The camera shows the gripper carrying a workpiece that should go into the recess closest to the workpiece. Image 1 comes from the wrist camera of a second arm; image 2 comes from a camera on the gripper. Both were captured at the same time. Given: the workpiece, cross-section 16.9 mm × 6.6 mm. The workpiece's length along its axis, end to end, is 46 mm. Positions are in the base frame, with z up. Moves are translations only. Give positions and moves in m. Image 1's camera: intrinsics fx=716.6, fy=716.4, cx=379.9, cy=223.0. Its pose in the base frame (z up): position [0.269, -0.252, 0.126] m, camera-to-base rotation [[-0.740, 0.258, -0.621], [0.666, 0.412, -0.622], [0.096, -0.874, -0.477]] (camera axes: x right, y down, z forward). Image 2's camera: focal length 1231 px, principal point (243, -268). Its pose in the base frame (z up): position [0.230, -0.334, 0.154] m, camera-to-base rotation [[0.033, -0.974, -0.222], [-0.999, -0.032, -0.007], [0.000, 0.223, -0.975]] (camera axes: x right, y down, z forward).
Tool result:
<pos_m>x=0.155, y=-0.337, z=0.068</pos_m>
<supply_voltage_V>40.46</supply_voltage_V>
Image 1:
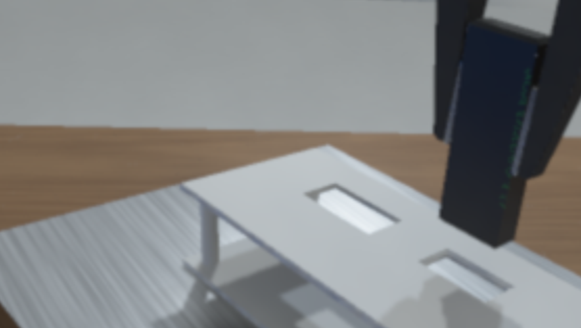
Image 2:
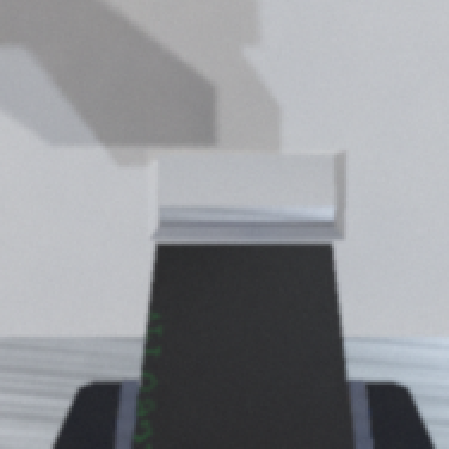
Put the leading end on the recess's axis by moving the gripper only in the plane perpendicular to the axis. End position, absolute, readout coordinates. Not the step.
x=0.155, y=-0.337, z=0.068

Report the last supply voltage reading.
40.46 V

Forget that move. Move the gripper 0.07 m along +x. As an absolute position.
x=0.225, y=-0.337, z=0.068
